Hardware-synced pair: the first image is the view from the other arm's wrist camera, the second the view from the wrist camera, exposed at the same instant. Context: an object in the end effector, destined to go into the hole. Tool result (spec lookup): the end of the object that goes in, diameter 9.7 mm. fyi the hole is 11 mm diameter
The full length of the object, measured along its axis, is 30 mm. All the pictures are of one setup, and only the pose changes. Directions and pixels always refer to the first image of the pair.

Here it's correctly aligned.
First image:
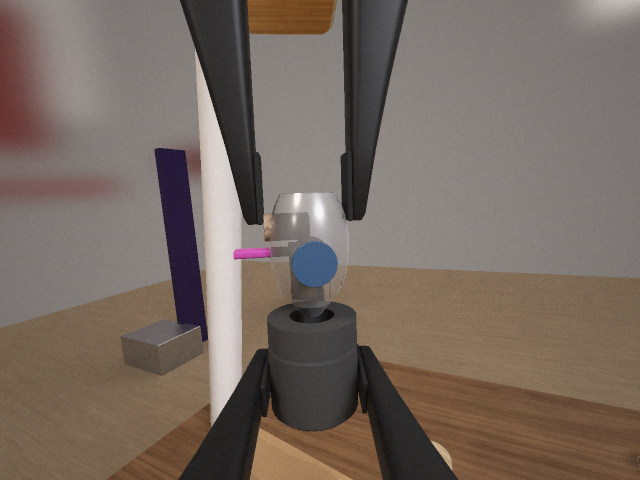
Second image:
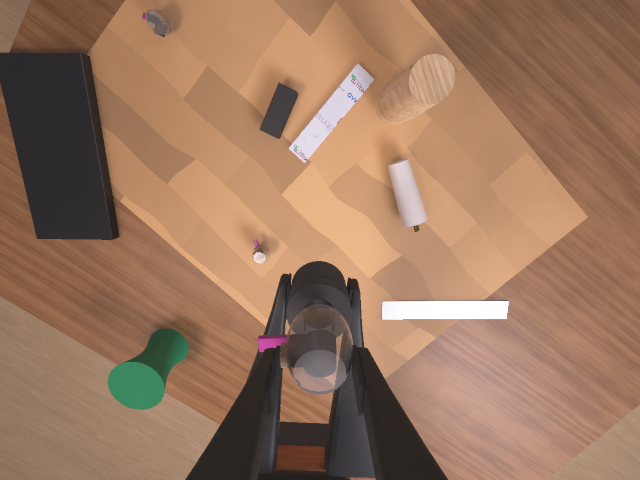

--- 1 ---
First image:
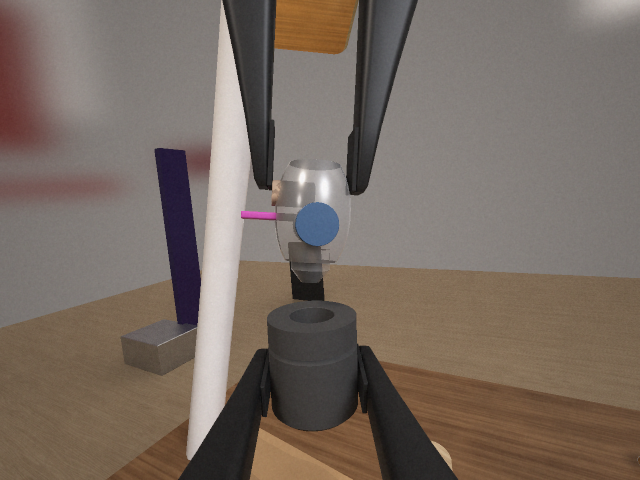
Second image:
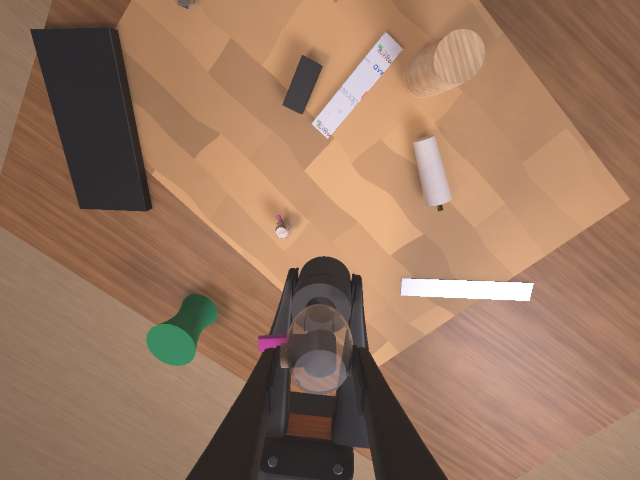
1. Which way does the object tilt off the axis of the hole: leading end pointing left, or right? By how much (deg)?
left, 4.8 deg
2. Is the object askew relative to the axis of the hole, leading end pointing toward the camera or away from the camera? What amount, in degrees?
toward, 6.5 deg
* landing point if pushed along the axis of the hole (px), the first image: (310, 310)
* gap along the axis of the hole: 7.5 mm
